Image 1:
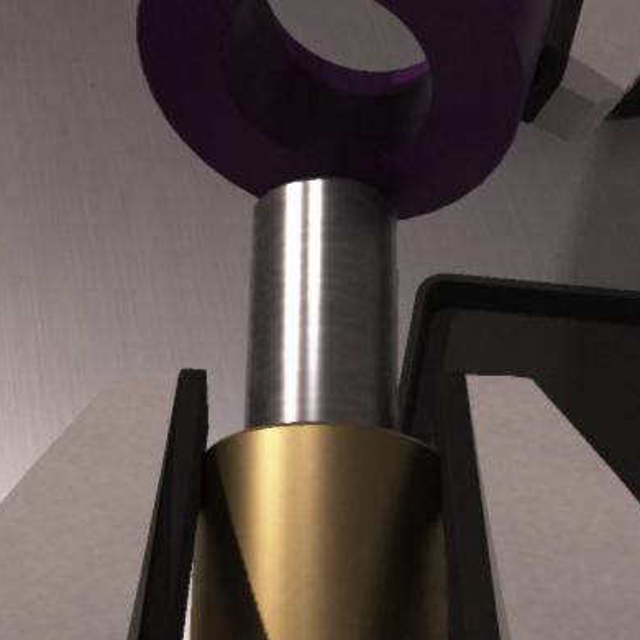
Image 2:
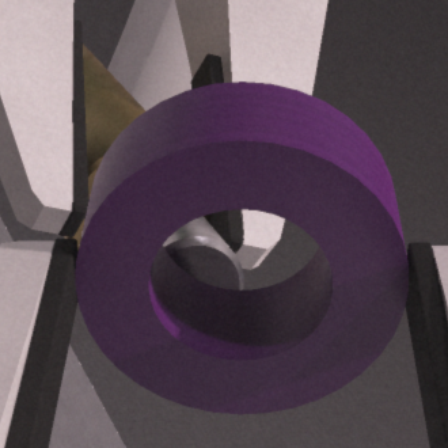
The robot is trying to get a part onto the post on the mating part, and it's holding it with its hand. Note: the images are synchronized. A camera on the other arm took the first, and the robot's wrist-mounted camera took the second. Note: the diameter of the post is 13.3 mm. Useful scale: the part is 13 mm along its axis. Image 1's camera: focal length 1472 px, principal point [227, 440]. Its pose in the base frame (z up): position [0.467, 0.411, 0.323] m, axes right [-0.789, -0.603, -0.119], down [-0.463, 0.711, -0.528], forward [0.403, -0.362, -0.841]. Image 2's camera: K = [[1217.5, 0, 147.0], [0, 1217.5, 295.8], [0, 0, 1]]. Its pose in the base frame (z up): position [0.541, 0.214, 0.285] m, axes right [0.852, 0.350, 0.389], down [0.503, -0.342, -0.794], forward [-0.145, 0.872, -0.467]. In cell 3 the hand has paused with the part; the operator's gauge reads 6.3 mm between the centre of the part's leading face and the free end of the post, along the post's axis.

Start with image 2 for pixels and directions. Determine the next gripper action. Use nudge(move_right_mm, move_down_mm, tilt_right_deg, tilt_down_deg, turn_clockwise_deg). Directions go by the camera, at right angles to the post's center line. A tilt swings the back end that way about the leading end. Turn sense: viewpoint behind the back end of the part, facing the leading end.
nudge(-3.5, 10.9, 19, -11, 0)
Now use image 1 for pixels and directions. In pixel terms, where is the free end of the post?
[323, 210]
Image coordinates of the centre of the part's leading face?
[323, 77]
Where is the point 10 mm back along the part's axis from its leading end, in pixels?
[352, 6]
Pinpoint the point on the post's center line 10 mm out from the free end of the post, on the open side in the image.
[325, 116]
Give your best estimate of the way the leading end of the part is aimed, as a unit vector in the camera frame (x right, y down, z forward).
[-0.30, 0.77, -0.57]
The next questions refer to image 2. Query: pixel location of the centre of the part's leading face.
[241, 220]
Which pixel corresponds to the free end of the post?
[193, 290]
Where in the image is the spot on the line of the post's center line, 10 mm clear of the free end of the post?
[219, 326]
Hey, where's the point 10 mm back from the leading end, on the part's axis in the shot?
[240, 271]
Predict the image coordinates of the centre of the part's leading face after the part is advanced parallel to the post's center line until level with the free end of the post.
[223, 201]
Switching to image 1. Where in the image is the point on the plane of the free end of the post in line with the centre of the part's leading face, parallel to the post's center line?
[322, 140]
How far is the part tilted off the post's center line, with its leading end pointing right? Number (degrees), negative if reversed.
-15
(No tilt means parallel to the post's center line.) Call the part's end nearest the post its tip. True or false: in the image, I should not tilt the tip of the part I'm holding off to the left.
True
